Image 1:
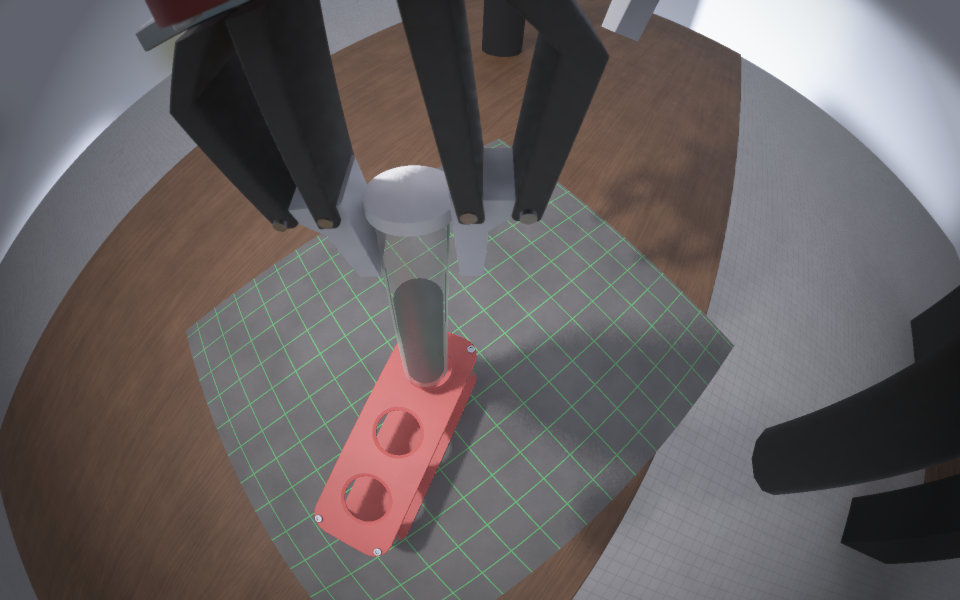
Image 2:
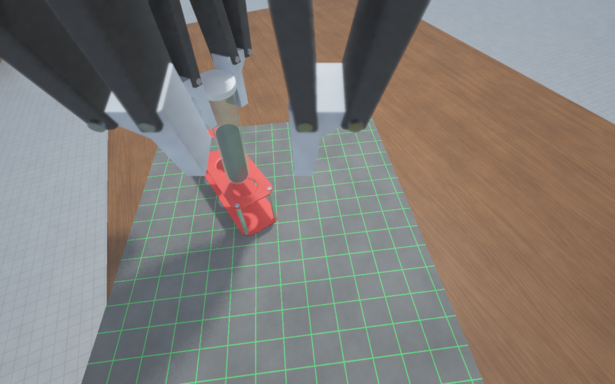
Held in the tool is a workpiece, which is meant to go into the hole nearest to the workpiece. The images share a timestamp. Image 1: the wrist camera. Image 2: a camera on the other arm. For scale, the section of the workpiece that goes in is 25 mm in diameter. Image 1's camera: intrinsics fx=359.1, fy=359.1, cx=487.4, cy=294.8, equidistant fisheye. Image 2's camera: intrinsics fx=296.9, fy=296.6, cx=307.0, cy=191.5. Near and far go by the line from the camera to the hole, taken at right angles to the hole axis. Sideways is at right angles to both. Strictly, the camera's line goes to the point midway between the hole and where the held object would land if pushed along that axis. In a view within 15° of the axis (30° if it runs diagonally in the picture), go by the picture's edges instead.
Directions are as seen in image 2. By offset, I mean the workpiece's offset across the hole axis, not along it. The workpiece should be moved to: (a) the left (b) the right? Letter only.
b
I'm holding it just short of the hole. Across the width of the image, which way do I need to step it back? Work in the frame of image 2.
To the right.
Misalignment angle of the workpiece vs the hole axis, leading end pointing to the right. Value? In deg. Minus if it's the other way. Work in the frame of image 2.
-2.1
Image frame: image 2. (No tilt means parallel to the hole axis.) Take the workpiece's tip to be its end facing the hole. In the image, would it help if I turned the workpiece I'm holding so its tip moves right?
Yes
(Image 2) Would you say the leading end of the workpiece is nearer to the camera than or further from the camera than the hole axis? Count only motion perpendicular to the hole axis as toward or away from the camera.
further
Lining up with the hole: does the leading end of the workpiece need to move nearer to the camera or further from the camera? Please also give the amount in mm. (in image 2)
nearer, 4.6 mm
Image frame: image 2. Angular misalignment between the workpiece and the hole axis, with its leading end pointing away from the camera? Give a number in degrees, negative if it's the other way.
9.2
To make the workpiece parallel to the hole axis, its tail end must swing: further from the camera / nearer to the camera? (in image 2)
further
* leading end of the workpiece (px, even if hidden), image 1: (425, 367)
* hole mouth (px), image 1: (429, 366)
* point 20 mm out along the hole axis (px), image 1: (425, 355)
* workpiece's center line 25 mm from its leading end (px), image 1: (423, 346)
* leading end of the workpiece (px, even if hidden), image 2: (238, 175)
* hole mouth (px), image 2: (244, 186)
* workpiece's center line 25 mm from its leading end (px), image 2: (234, 161)
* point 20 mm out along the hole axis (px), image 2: (240, 174)
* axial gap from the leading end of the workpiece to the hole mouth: 15.1 mm
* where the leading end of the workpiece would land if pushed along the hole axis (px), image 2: (241, 184)
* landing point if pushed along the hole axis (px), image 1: (428, 374)
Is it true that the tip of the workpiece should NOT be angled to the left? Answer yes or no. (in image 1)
yes
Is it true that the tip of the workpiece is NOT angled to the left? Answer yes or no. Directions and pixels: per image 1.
no
